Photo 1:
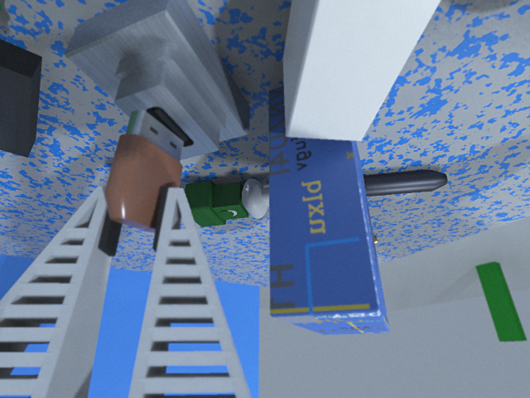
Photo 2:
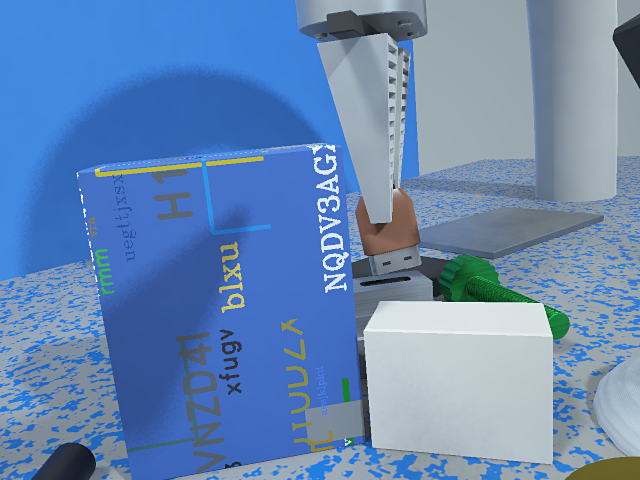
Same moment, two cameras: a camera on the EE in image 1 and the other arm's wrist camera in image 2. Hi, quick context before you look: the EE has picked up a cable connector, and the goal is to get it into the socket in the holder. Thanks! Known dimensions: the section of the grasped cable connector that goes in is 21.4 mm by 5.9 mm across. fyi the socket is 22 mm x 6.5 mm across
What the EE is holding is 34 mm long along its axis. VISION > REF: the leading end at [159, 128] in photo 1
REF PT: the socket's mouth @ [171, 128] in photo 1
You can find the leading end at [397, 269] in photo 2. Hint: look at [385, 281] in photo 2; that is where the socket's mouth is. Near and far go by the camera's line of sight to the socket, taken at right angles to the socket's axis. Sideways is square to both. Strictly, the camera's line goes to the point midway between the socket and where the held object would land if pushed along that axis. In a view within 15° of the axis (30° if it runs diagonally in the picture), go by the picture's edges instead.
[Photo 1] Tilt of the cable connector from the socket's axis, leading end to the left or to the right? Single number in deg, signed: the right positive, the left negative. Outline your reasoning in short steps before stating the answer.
Leading end at [159, 128]
30 mm back along its center line: [140, 214]
If it were straight, that would be at [142, 209]
The difference has a component of 2.0 px to the left
At about 3.61 px/mm, that's 2.0 / 3.61 = 0.6 mm
Its back end leans asin(0.6 / 30) = 1° that way, so its leading end points to the right
=> 1
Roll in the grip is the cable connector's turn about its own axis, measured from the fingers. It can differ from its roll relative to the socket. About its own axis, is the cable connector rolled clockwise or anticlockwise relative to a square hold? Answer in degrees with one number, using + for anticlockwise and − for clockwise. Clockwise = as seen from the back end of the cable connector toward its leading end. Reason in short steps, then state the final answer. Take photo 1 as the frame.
Across its leading end, its midline runs from [135, 109] to [179, 143]
Square in the fingers, that would run from [150, 109] to [167, 144]
So it's rolled about 26° anticlockwise
=> 26
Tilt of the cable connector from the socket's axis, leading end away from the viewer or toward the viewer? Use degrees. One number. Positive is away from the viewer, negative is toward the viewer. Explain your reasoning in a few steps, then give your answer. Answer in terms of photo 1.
If it were straight, the cable connector would be seen about 52° from end-on
It's seen about 62° from end-on
Its back end leans 62 - 52 = 10° away from the viewer, so its leading end points toward the viewer
=> -10
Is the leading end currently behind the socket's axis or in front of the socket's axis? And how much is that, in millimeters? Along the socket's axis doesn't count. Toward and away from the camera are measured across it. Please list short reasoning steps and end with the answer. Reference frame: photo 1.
Photo 1: leading end at [159, 128], socket at [171, 128]
Photo 2: leading end at [397, 269], socket at [385, 281]
Let g be the gap along the axis, d the offset away from photo 1's camera, and s the offset to the right in photo 1
s ≈ -3.8 mm
In photo 1 it looks 0.9 mm out along the axis: 0.78 g + 0.62 d + 0.01 s = 0.9
In photo 2 it looks 5.3 mm across the axis (right is positive): -0.88 d - 0.48 s = 5.3
Solving: g = 4.3 mm, d = -4.0 mm
=> In front, 4.0 mm
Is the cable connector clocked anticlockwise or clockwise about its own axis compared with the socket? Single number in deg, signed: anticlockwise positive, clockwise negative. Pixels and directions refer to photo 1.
1
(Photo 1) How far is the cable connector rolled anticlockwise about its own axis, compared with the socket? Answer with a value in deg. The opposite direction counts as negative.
1
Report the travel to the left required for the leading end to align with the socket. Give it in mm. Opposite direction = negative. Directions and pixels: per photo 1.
-3.8
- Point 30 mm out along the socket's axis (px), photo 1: [157, 203]
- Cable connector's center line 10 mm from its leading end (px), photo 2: [392, 246]
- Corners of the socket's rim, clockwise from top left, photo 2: [358, 282], [407, 275], [412, 279], [362, 286]
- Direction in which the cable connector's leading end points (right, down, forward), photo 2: [0.22, 0.97, 0.09]
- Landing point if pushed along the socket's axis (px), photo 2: [397, 279]
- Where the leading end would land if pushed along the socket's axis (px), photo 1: [161, 118]
